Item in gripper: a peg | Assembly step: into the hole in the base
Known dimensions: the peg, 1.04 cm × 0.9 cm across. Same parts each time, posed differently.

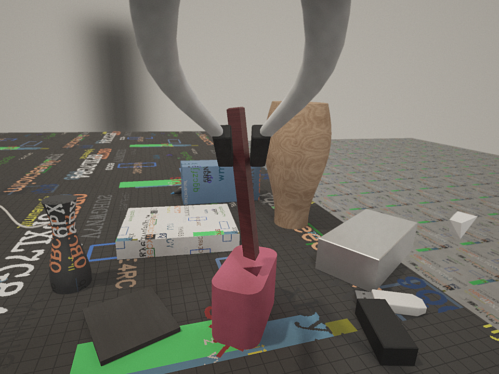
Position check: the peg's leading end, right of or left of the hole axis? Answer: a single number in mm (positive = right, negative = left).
-1.0
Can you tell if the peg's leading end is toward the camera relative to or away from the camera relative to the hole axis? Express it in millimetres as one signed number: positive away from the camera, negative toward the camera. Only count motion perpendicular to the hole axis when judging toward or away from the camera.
-2.9
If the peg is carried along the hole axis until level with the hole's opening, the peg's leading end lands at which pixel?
[252, 272]

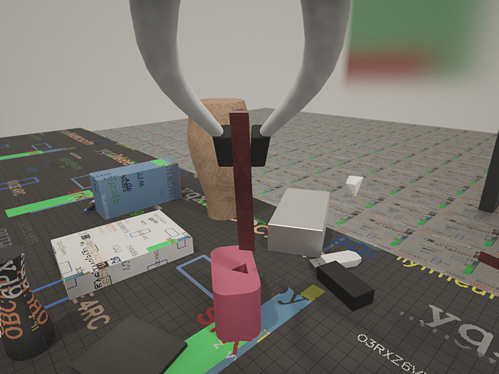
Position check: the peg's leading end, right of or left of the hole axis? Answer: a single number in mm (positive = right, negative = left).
4.5
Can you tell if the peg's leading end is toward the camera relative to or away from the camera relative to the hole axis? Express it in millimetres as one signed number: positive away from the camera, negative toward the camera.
-7.2
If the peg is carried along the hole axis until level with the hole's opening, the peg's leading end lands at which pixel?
[248, 274]

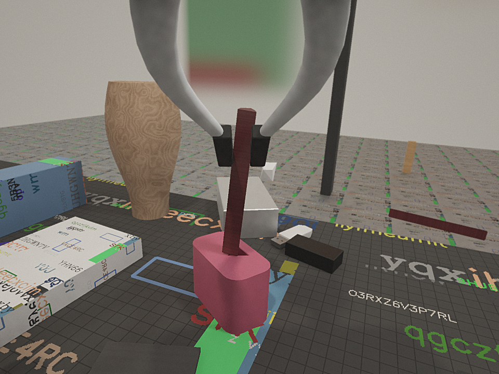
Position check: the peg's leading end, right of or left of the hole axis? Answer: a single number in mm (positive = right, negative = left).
-4.6
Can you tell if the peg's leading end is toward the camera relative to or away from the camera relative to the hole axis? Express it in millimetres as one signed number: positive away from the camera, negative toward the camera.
-1.7
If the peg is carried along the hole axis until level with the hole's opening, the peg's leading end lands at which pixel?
[231, 253]

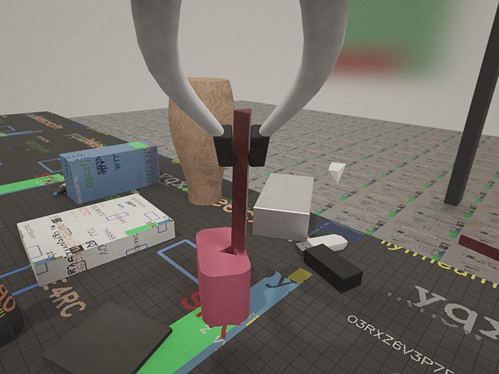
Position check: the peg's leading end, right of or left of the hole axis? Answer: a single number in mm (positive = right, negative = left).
6.8
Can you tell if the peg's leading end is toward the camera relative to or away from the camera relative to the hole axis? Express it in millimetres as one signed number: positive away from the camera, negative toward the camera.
-2.9
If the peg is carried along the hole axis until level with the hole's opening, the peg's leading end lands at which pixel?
[240, 252]
